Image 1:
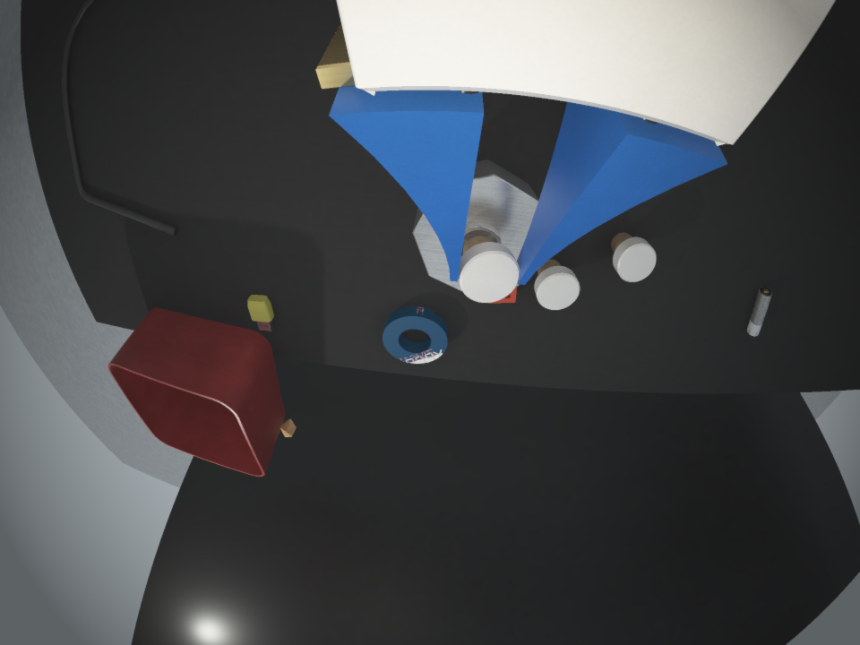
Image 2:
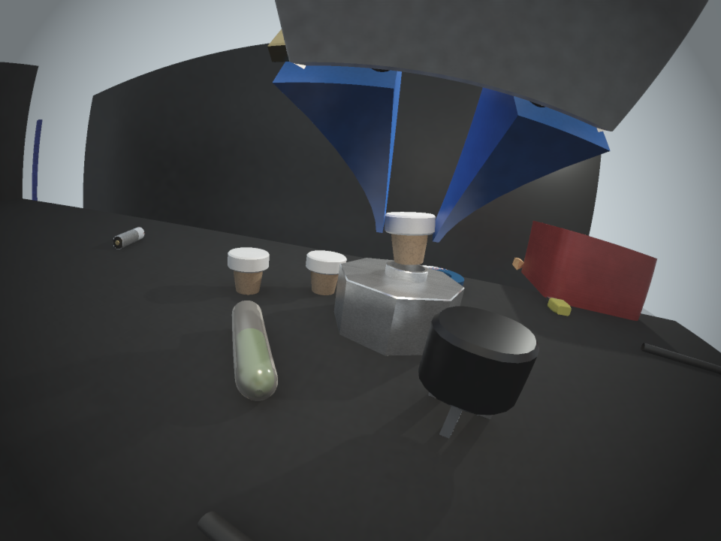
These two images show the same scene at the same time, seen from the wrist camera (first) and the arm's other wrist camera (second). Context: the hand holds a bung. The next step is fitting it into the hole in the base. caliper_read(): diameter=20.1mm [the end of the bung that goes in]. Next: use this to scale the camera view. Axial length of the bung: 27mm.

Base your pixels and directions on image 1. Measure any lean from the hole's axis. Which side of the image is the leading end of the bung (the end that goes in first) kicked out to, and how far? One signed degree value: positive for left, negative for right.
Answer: 8°

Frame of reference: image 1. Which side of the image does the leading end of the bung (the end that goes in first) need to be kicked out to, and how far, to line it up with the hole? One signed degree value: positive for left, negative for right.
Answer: -8°

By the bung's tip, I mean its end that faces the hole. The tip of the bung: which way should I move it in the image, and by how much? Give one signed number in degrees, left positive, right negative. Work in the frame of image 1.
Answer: -8°
